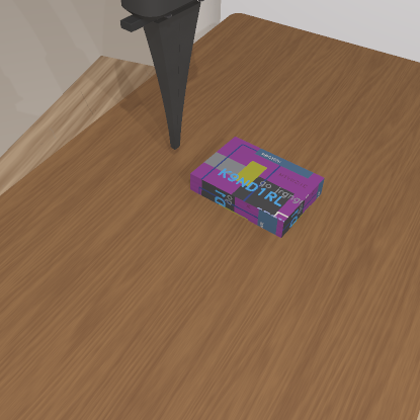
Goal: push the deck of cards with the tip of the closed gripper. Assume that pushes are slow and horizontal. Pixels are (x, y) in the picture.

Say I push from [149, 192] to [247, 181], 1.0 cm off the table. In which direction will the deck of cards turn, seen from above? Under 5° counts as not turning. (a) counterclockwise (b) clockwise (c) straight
b
